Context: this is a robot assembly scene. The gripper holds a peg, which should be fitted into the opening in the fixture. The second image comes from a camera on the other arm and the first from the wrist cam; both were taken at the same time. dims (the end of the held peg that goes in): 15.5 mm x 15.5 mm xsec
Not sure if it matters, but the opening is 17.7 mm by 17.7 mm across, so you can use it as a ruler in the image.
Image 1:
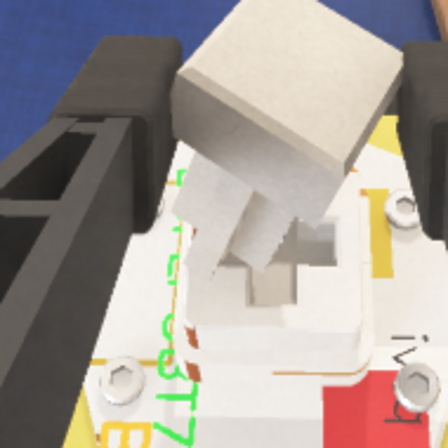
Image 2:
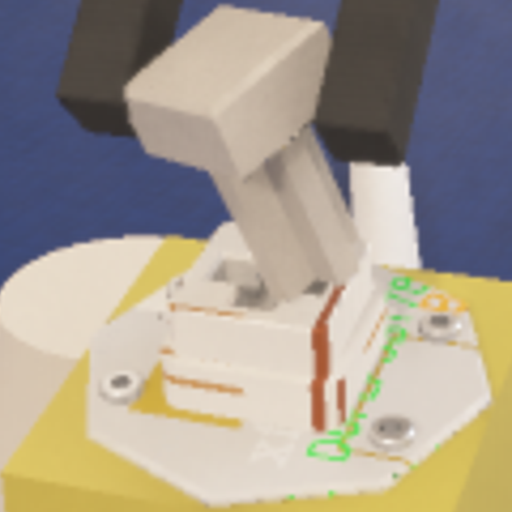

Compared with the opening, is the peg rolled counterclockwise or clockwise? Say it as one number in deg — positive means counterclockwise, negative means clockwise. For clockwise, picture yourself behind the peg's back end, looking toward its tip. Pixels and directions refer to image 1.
-28
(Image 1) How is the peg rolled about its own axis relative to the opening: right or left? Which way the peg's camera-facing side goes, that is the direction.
left
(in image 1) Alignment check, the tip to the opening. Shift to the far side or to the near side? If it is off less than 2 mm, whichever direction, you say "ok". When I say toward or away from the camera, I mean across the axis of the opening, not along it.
ok
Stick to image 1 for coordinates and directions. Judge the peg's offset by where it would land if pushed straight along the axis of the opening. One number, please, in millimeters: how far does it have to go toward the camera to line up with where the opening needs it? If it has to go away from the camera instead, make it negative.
+0.9 mm
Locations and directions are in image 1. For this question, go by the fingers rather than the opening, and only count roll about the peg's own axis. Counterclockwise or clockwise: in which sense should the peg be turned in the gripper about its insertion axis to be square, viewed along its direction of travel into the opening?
Counterclockwise
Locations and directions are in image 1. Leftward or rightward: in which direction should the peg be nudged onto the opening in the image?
Rightward
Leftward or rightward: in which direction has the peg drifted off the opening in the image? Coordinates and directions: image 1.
Leftward
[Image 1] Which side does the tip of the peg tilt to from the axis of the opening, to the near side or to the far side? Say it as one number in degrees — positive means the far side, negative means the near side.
-6
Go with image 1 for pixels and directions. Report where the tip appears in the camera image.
(223, 231)
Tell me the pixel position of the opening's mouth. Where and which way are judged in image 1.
(275, 240)
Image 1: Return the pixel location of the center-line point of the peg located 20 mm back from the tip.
(262, 150)
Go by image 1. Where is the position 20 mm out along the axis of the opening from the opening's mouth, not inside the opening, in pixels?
(274, 176)
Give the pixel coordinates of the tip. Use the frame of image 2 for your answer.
(315, 266)
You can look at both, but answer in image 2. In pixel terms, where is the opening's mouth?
(270, 273)
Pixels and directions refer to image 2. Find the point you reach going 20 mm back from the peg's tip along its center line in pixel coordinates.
(265, 160)
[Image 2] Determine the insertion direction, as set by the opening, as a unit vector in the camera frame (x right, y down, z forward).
[0.09, 0.80, 0.59]
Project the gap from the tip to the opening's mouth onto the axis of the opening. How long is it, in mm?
2.5 mm
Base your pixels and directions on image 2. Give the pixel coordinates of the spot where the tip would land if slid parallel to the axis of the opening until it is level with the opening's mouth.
(316, 280)
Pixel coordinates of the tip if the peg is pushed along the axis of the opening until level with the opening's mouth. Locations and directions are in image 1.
(224, 238)
